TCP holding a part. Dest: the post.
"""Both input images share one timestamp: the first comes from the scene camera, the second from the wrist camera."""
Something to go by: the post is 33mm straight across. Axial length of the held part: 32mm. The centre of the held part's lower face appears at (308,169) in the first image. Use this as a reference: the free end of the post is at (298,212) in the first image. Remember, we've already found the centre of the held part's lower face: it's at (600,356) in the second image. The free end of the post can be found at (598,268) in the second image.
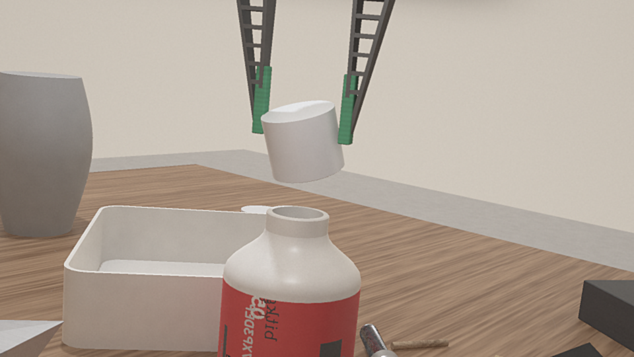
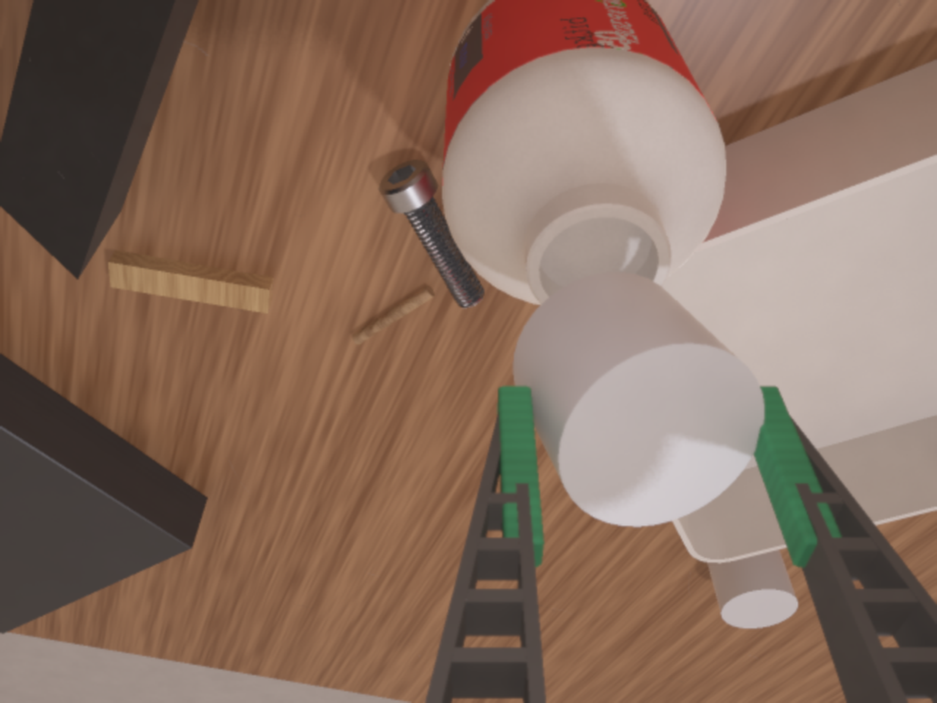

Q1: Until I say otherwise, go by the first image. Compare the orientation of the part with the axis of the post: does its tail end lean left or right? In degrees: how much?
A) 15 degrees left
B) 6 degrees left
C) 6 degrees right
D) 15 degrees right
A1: A
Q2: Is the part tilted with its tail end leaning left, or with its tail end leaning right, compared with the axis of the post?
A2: left
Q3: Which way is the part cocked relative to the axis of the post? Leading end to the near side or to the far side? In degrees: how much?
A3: 10 degrees to the far side
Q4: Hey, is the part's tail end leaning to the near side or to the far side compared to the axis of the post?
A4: near side
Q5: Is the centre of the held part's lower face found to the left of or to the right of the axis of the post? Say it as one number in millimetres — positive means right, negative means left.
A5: 3.7
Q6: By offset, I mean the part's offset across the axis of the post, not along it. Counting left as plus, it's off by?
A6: -3.7 mm
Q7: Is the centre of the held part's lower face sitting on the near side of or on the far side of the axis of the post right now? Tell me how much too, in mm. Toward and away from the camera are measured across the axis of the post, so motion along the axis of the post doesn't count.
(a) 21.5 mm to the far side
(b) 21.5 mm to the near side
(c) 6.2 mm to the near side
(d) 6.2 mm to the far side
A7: d
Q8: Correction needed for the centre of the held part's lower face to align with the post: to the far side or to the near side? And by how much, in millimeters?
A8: 6.2 mm to the near side
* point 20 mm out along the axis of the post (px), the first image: (301,174)
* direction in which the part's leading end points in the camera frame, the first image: [0.17, 0.93, 0.33]
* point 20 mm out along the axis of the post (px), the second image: (610,324)
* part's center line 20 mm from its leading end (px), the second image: (636,405)
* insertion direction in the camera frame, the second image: [0.00, -0.67, 0.75]
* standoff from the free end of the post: 21.9 mm
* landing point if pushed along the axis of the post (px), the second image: (588,293)
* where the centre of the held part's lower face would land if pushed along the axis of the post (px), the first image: (305,210)
